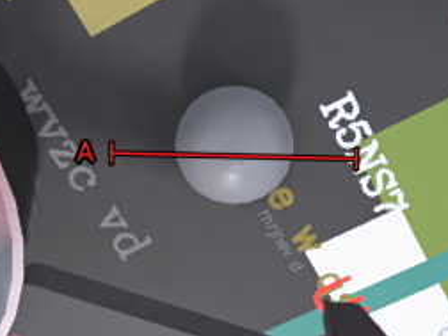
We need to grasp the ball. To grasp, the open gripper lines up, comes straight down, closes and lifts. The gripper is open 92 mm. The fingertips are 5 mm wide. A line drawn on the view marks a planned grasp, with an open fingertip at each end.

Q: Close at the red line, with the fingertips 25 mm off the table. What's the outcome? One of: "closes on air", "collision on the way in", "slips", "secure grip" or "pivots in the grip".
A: secure grip
